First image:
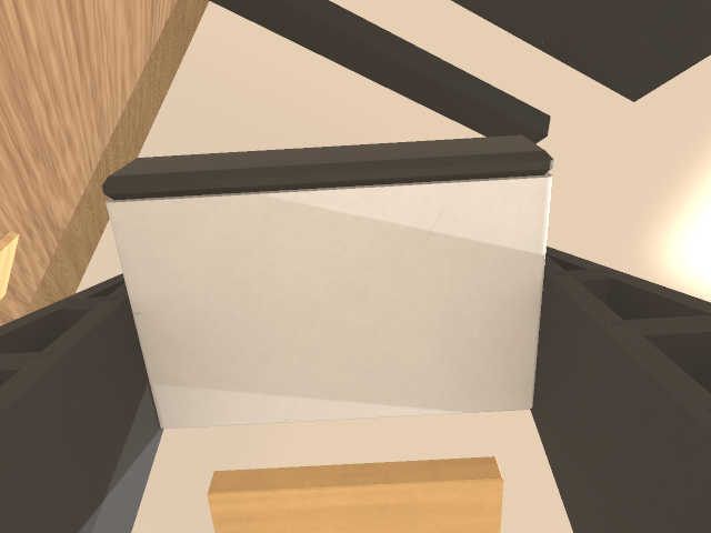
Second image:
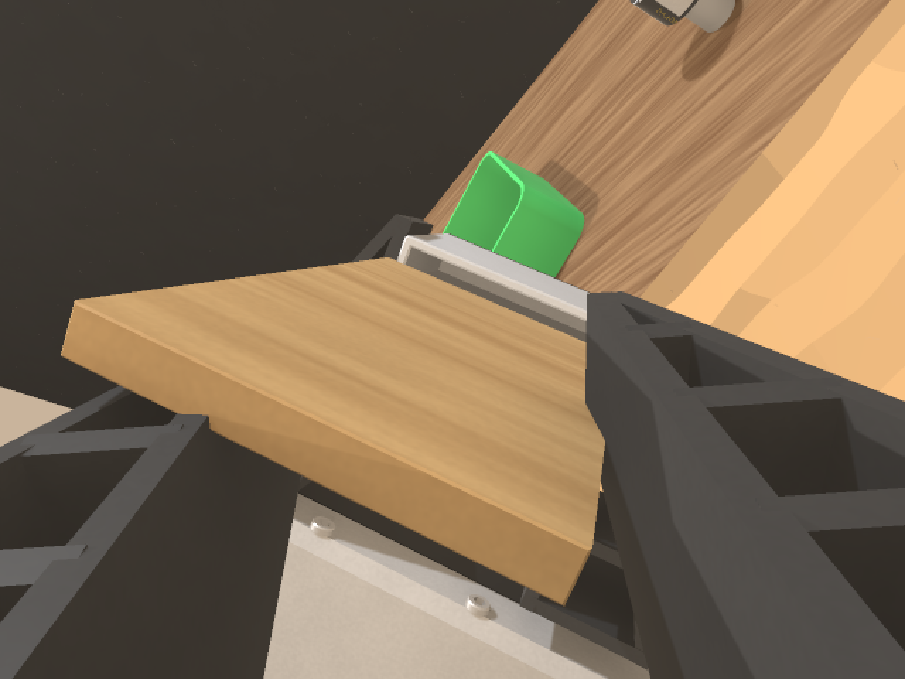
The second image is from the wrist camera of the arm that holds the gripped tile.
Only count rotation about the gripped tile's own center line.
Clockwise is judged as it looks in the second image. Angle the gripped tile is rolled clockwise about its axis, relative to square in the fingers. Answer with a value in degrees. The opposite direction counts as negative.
+26
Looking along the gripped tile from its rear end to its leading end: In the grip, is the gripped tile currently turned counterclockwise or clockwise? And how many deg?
Clockwise, 26°
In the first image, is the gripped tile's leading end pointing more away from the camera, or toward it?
Toward
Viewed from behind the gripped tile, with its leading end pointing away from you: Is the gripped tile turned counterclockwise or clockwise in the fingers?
Clockwise
